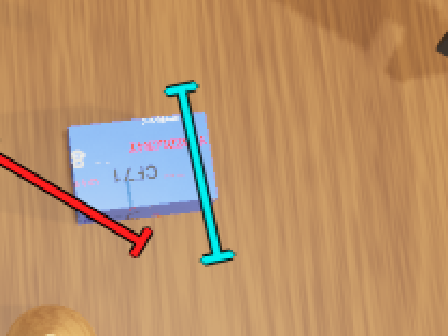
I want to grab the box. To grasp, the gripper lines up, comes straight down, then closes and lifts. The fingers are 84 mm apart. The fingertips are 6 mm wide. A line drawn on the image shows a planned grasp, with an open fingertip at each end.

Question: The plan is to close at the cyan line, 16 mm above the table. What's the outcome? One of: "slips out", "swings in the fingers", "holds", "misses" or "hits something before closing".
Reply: holds
